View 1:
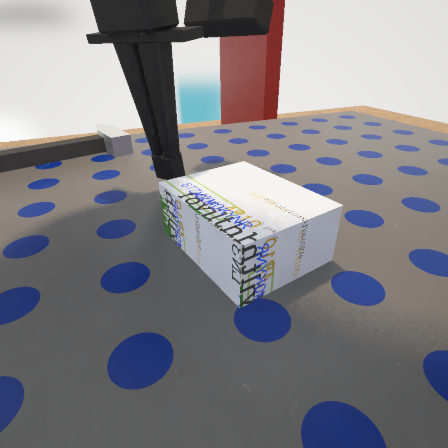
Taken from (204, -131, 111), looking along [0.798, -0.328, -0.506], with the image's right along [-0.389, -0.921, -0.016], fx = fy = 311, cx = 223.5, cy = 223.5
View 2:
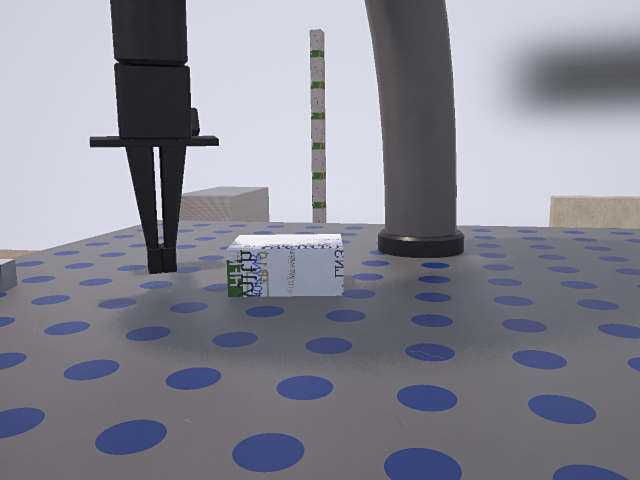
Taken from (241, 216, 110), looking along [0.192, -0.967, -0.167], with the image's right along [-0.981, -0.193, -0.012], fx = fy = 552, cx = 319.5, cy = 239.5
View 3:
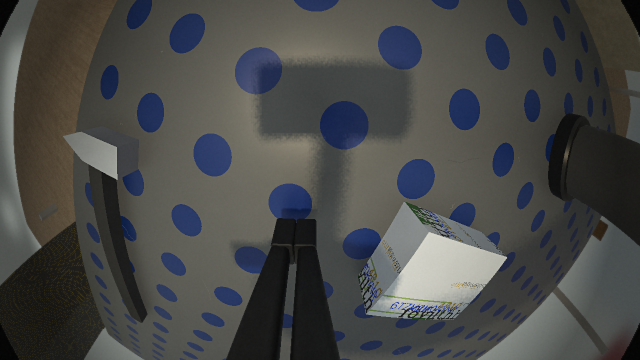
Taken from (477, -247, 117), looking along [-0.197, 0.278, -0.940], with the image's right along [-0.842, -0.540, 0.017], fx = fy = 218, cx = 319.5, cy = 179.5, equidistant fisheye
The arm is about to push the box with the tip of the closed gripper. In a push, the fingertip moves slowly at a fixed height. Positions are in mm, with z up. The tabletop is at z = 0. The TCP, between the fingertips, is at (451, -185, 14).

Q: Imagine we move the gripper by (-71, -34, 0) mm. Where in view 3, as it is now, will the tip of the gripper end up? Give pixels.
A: (423, 236)

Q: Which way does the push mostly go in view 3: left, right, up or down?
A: right

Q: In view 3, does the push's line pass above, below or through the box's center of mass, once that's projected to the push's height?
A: Above it

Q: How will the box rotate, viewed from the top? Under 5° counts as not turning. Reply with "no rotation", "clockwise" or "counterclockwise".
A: clockwise

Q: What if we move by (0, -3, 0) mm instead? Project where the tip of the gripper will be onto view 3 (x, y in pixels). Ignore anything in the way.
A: (299, 224)

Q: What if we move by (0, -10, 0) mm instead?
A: (306, 214)

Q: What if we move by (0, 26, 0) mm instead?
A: (276, 257)
